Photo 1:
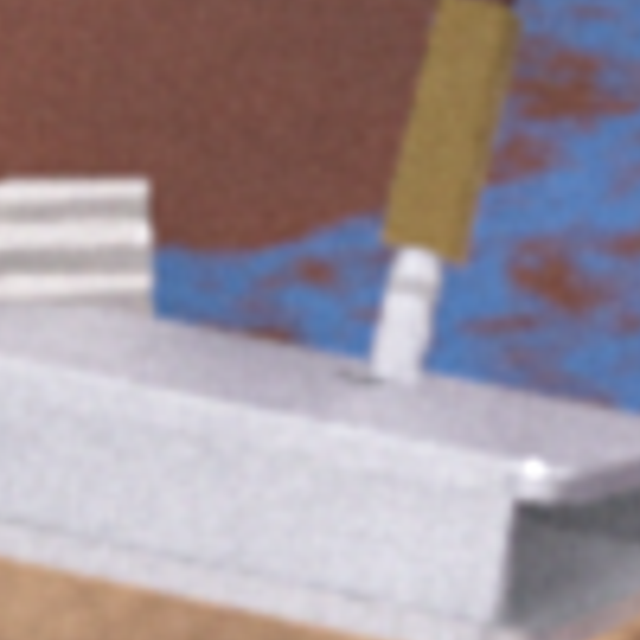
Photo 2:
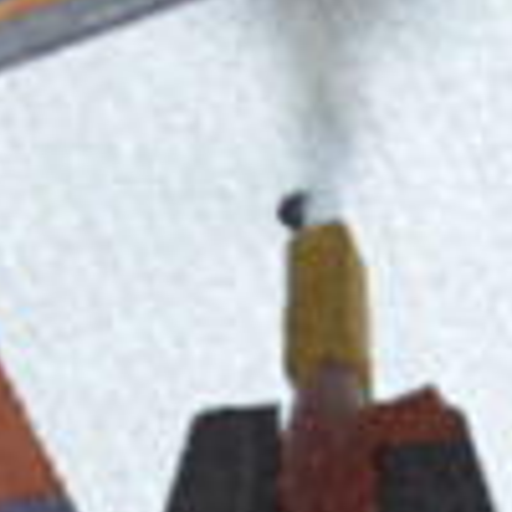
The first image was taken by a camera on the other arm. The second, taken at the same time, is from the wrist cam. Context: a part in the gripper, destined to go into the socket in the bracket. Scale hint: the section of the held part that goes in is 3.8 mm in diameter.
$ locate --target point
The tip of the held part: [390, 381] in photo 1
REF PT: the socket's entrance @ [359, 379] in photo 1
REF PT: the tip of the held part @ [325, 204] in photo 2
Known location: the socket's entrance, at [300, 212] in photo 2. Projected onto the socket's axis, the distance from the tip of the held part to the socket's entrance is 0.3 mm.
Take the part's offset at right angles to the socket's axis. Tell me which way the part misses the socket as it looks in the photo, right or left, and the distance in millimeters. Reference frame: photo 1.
Right, 2.4 millimeters

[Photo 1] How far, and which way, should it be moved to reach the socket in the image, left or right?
2.4 mm left

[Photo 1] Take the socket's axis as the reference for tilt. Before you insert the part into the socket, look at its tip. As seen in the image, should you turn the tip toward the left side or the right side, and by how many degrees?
The right side, 3.3 degrees

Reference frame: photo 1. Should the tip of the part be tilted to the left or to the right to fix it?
The tip should be tilted to the right.

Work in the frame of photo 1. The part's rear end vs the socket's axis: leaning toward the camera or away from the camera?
away
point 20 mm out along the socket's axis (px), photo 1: [408, 121]
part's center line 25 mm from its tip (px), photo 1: [469, 64]
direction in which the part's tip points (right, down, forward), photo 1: [-0.23, 0.97, -0.08]
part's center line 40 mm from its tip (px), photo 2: [328, 462]
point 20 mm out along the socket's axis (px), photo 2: [298, 346]
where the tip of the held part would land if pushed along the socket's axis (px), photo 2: [325, 202]
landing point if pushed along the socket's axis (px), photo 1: [389, 385]

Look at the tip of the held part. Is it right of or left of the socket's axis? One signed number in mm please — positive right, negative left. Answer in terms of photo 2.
2.2

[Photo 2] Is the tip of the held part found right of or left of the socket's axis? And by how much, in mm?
right, 2.2 mm
